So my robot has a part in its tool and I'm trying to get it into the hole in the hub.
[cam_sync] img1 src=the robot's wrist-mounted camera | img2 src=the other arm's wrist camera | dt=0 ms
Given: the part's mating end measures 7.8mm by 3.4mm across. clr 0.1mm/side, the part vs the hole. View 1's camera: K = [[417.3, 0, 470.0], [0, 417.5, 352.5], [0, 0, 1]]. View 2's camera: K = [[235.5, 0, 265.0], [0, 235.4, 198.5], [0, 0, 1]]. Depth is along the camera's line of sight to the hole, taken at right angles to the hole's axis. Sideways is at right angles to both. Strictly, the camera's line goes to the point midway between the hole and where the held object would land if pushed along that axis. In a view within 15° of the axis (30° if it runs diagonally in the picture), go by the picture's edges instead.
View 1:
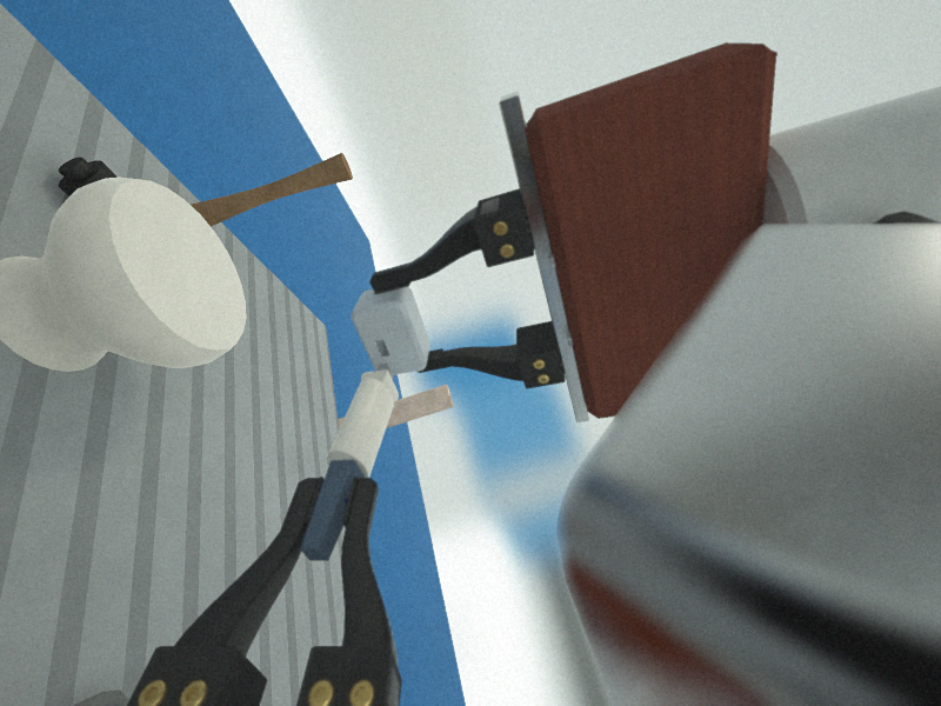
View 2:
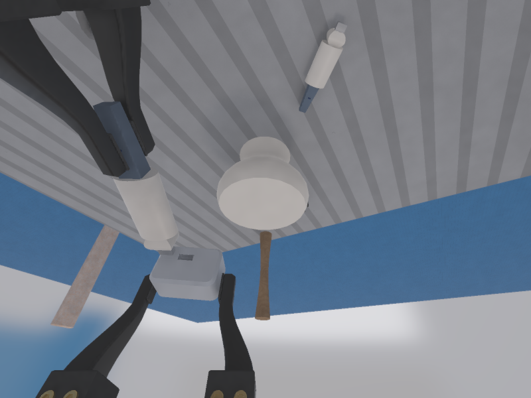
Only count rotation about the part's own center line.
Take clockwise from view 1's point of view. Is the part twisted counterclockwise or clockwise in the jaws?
counterclockwise
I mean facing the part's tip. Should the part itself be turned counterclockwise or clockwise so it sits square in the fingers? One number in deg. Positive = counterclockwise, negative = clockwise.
13
